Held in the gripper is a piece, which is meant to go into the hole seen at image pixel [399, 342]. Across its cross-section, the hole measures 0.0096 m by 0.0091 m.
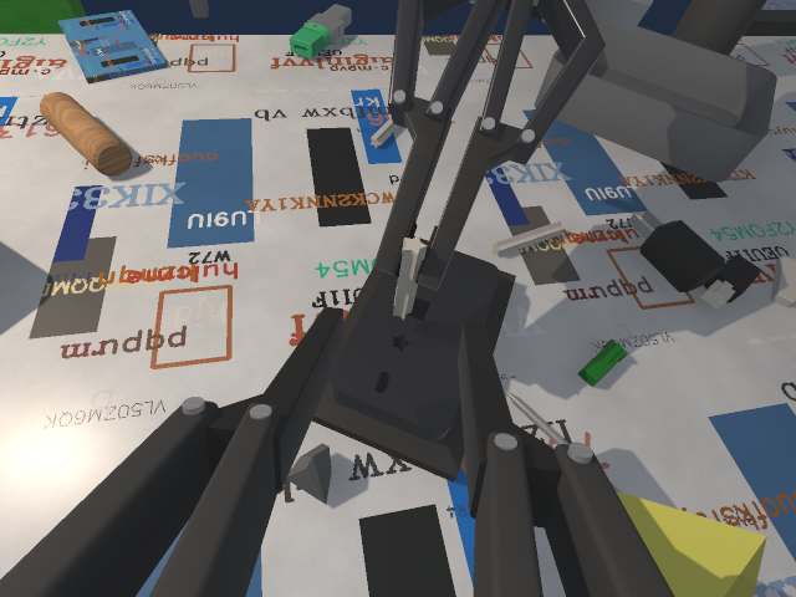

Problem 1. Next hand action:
Swing the piece's top 5° to the far side, pivoting on its tip. Shift the piece 2 mm right and 10 mm to the near side. Then push it straight in.
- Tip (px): (401, 311)
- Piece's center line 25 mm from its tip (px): (406, 282)
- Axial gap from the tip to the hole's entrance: 11 mm
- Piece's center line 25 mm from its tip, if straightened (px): (407, 278)
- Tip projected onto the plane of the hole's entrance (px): (398, 323)
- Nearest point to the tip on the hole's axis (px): (402, 330)
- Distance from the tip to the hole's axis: 11 mm
